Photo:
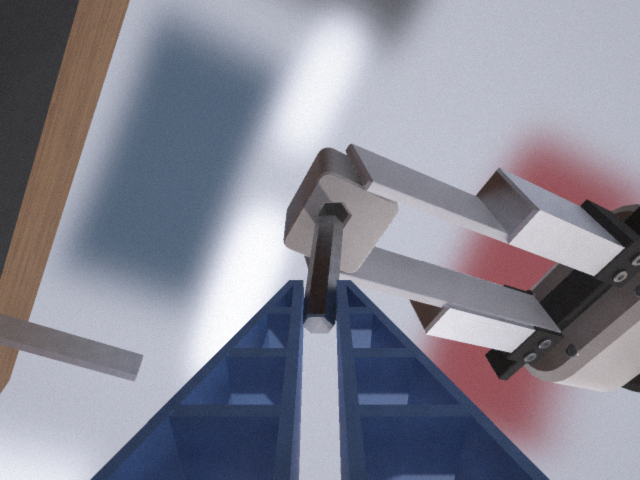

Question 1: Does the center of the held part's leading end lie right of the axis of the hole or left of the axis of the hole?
left

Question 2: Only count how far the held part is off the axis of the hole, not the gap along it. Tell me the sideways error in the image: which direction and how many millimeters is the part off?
Left, 1.2 mm

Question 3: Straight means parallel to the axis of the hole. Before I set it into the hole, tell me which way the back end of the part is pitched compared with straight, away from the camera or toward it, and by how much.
Away from the camera by 9°

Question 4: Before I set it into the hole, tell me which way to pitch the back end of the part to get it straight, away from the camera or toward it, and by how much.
Toward the camera by 9°

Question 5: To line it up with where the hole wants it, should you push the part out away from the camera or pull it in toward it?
Pull in

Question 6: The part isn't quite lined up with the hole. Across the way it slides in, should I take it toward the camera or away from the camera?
toward
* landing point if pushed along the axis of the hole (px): (329, 222)
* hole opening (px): (333, 215)
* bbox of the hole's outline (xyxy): [318, 203, 347, 227]
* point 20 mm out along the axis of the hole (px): (335, 260)
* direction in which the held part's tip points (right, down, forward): [0.09, -0.68, 0.73]
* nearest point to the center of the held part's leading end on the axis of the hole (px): (333, 217)
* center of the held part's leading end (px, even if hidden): (329, 224)
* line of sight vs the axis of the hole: 31 degrees
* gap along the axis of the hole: 0.8 mm

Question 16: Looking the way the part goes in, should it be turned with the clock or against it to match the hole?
With it

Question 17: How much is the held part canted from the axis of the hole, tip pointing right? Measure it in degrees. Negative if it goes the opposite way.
+6

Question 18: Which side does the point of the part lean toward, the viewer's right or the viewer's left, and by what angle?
The viewer's right, 6°
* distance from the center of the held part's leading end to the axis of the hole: 2.4 mm
